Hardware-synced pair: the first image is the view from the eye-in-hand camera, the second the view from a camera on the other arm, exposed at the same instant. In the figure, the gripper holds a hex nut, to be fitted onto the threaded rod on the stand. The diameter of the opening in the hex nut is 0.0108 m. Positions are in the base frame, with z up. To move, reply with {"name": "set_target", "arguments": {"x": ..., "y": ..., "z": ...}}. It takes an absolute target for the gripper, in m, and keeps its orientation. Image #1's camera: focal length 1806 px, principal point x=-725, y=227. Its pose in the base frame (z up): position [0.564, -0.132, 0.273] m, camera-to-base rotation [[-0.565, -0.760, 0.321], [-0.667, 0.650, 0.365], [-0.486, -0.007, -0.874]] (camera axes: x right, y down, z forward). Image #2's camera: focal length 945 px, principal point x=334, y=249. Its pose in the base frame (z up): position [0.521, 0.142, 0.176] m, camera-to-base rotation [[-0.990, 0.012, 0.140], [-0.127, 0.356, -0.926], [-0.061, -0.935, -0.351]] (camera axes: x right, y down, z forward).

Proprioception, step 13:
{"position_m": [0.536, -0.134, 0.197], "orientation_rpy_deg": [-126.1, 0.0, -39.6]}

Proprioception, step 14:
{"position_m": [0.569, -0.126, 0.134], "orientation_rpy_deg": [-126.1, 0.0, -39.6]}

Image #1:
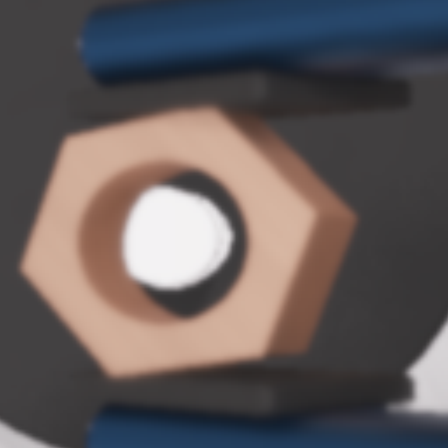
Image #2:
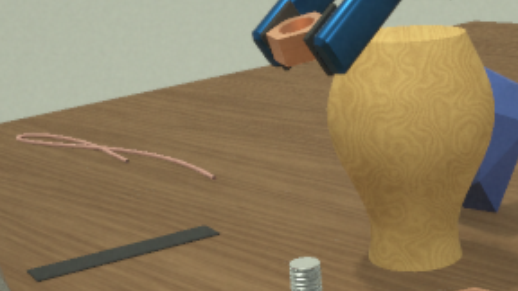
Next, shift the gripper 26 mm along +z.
{"name": "set_target", "arguments": {"x": 0.569, "y": -0.126, "z": 0.160}}
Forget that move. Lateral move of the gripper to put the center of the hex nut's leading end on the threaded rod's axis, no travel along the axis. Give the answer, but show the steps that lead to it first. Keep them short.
Now at [0.569, -0.126, 0.134]
Move by [0.004, 0.004, 0.000]
x: 0.569 + 0.004 = 0.573
y: -0.126 + 0.004 = -0.122
z: 0.134 + 0.000 = 0.134
Answer: {"name": "set_target", "arguments": {"x": 0.573, "y": -0.122, "z": 0.134}}
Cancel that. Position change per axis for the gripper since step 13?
[0.033, 0.008, -0.063]
